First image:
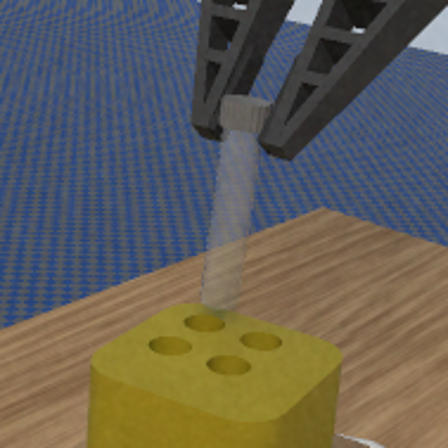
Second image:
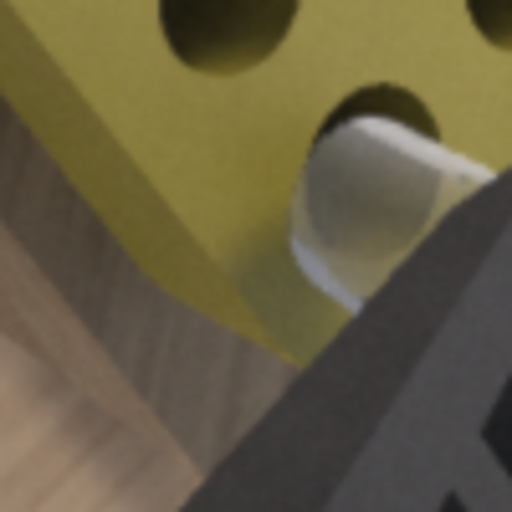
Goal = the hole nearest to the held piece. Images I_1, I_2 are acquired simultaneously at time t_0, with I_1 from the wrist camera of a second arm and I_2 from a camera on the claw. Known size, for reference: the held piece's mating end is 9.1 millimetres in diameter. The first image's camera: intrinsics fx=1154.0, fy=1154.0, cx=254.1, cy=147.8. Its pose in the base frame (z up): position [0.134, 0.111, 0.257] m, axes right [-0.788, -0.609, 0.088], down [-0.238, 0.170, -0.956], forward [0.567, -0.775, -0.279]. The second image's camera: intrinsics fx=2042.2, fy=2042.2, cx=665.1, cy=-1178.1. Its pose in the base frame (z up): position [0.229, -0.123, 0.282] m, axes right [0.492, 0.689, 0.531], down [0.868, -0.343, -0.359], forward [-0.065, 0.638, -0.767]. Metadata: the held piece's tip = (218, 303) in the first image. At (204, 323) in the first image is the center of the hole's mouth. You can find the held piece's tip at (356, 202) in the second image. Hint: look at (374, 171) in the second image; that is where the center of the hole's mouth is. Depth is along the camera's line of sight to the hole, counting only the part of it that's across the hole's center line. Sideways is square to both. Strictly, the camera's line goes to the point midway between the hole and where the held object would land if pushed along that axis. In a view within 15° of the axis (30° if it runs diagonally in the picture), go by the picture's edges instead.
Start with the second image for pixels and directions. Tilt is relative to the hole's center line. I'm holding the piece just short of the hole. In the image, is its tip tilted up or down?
Up
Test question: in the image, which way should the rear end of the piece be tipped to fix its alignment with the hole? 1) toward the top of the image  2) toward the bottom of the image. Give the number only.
1
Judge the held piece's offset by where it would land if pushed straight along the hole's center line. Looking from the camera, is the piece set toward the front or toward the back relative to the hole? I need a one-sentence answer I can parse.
It is set toward the front.
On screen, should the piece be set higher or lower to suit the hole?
higher
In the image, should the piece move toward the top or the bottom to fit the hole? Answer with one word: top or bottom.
top
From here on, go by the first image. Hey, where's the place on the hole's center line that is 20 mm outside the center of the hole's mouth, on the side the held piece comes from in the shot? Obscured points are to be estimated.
(211, 242)
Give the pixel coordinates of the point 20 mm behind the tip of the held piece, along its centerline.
(230, 222)
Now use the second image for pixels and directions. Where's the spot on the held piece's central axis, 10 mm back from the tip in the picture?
(417, 240)
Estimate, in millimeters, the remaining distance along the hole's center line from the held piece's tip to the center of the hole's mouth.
4 mm
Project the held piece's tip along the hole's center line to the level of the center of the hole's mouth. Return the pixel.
(326, 191)
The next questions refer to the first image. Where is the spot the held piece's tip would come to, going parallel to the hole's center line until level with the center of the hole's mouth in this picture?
(217, 321)
